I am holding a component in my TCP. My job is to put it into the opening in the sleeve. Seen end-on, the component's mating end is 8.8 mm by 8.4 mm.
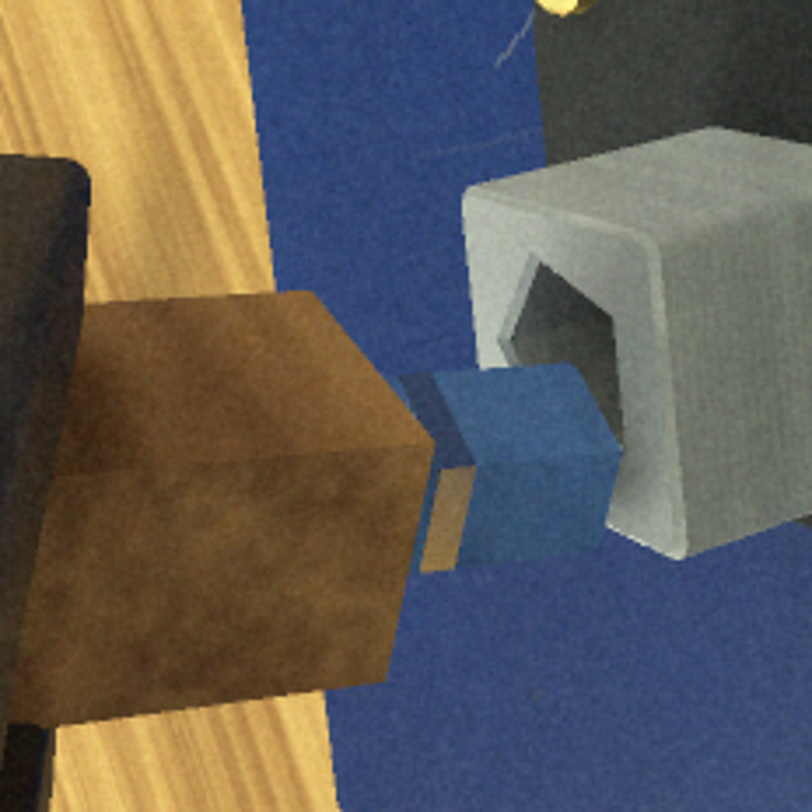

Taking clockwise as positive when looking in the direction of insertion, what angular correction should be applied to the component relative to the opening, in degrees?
-18°
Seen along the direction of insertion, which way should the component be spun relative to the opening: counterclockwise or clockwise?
It should be spun counterclockwise.
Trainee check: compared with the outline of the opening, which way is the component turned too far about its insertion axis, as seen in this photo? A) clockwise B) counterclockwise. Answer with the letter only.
A
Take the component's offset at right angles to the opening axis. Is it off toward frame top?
No
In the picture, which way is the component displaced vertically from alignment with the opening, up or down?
Down
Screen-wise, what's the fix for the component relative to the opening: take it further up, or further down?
Take it further up on the screen.
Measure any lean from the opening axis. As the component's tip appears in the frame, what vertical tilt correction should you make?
Tip tilted up
